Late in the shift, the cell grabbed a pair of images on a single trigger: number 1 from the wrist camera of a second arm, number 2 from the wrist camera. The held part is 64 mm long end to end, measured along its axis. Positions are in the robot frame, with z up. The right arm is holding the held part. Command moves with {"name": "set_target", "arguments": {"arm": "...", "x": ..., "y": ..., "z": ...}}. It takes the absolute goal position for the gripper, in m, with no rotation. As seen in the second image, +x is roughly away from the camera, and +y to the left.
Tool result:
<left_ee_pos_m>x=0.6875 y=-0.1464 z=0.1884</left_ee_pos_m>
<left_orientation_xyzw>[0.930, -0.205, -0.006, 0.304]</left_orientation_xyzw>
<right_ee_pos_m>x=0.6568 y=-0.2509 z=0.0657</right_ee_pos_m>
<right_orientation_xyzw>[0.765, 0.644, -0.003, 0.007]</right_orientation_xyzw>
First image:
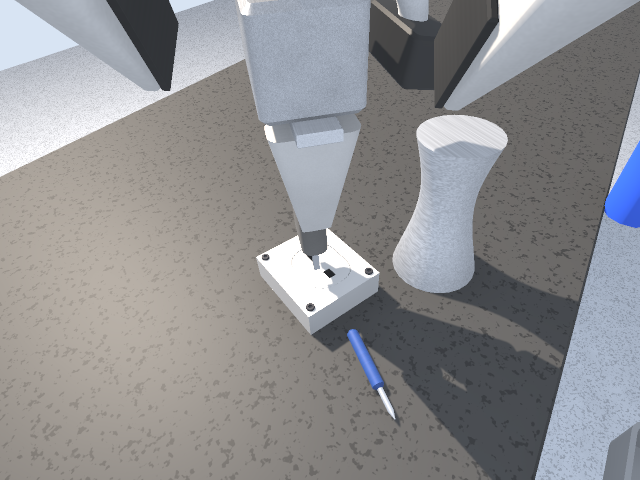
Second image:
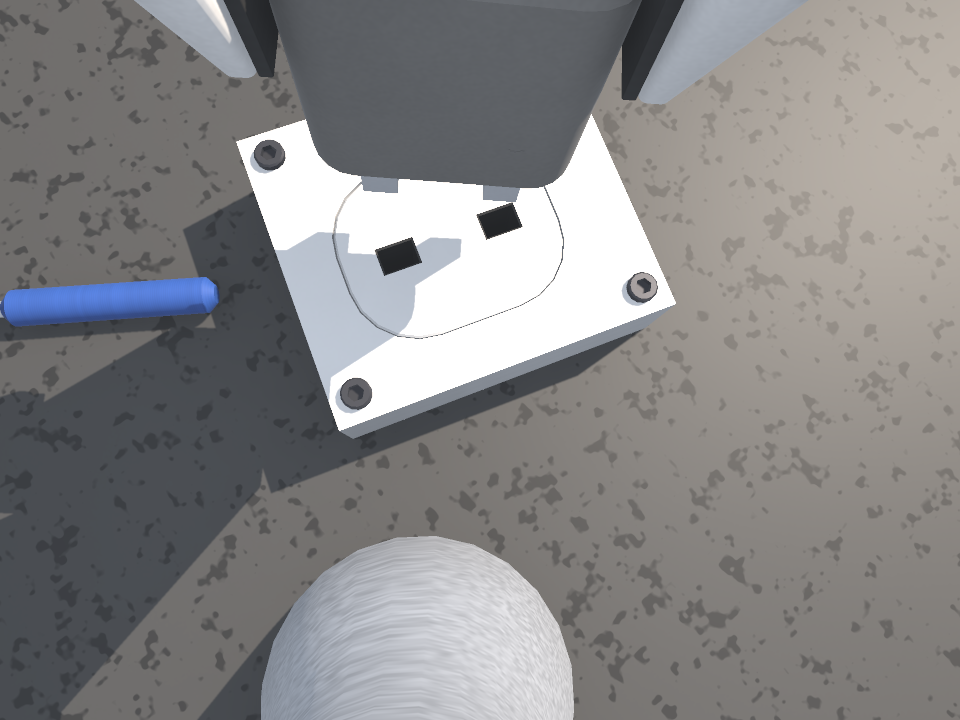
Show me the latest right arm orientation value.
[0.765, 0.644, -0.003, 0.007]
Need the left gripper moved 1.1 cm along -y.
{"name": "set_target", "arguments": {"arm": "left", "x": 0.6875, "y": -0.1574, "z": 0.1884}}
